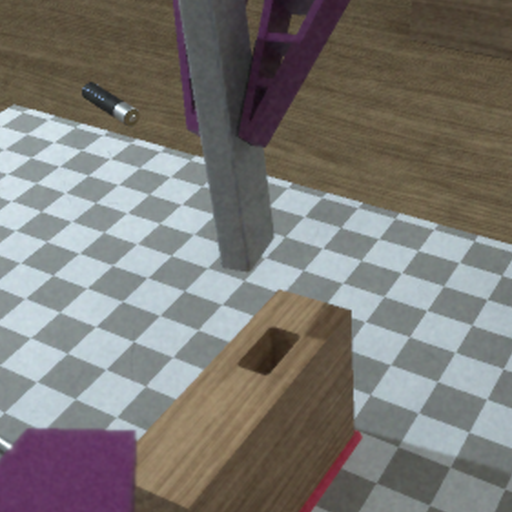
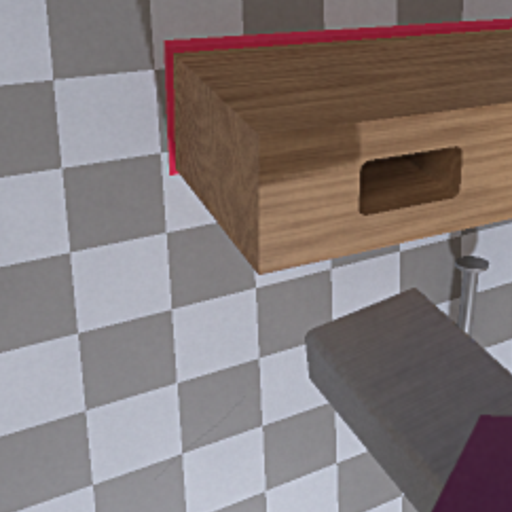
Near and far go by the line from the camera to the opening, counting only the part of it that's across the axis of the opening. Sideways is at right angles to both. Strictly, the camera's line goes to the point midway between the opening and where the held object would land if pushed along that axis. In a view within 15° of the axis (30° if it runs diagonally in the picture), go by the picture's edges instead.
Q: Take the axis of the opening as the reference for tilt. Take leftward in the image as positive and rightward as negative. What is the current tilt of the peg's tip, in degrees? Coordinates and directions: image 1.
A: -2°
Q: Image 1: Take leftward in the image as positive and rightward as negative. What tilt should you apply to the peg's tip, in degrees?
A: 2°
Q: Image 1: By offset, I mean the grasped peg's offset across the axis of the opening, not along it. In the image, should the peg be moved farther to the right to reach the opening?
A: Yes
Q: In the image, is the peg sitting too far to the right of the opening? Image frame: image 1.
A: No
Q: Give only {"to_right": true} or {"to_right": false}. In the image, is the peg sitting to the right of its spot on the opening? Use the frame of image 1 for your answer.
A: {"to_right": false}
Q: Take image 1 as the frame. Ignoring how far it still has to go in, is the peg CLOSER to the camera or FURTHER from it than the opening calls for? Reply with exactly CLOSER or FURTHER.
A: FURTHER
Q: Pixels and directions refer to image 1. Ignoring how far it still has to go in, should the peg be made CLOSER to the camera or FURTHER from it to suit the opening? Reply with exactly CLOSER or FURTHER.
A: CLOSER
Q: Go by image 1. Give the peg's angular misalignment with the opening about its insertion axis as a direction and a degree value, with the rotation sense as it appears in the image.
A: anticlockwise 7 deg
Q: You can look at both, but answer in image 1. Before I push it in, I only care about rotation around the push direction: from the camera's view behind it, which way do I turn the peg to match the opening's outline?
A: Clockwise
